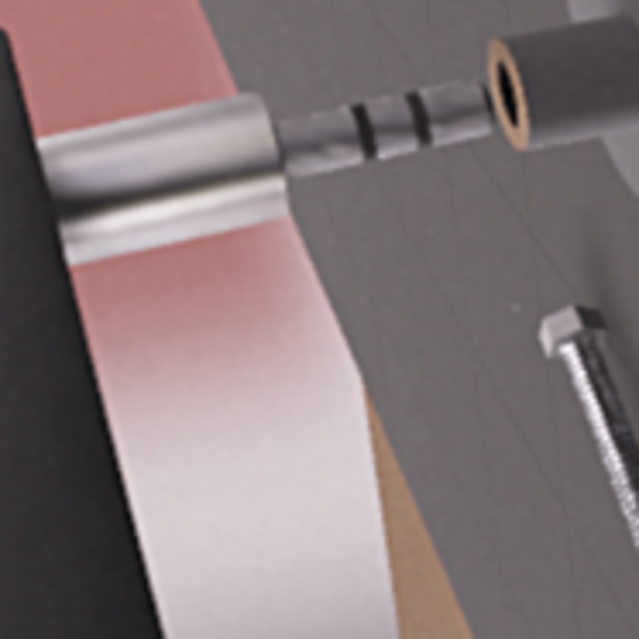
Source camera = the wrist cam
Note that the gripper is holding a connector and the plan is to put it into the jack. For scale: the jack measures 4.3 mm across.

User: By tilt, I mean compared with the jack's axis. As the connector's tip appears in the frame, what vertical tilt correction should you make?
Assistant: Tip tilted down
